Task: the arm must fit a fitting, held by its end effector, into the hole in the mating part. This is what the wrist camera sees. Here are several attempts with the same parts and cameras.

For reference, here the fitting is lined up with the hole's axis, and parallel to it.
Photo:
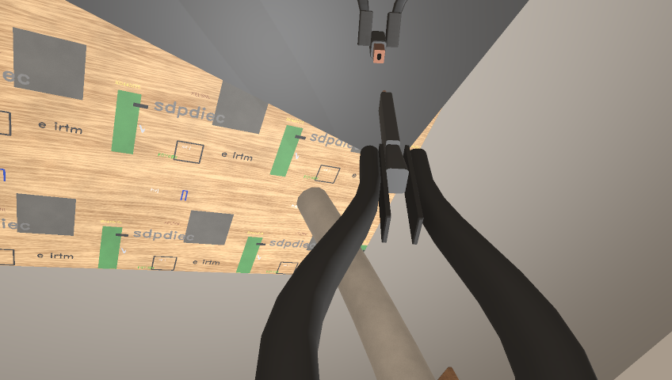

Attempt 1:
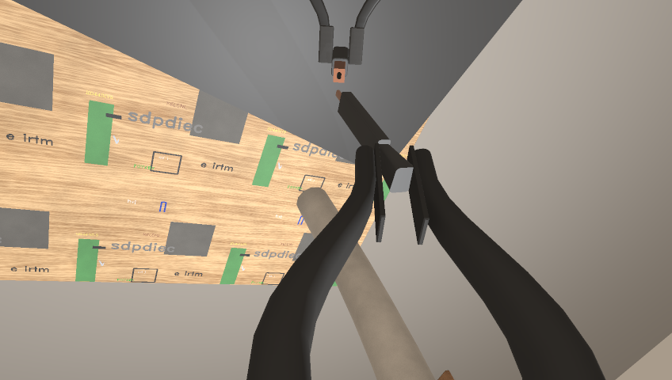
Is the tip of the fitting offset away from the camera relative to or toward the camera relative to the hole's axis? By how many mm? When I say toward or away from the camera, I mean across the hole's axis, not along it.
toward, 3.1 mm
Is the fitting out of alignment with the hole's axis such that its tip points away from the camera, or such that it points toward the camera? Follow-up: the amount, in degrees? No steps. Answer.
0 deg
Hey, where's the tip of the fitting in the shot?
(337, 93)
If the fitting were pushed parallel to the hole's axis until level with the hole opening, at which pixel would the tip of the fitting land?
(339, 69)
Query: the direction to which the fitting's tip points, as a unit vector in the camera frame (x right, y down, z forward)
[-0.32, -0.61, 0.73]
